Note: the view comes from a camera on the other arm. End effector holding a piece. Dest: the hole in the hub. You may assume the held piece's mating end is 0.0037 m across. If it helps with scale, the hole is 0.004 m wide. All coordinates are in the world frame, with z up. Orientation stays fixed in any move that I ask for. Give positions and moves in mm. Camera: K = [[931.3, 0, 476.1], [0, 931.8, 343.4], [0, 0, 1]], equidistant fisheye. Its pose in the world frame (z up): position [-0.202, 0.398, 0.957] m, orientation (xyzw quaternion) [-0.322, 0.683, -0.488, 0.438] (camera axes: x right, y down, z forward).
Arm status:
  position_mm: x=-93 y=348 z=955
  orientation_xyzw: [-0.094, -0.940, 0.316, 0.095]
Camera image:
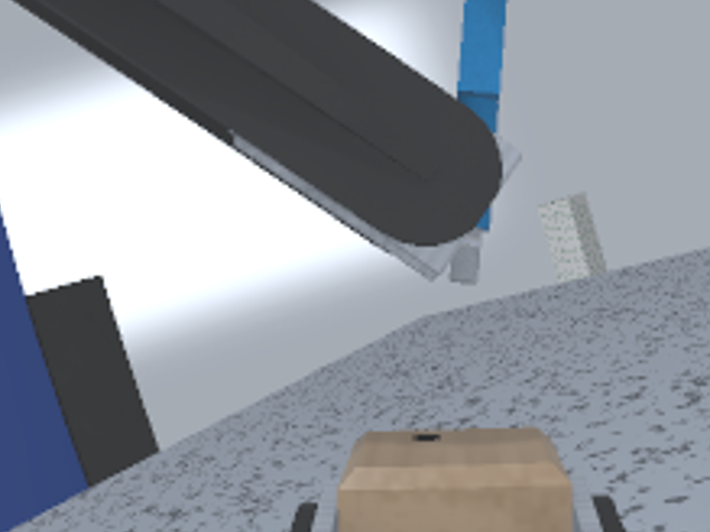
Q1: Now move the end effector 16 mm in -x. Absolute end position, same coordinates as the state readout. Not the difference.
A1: x=-109 y=348 z=955
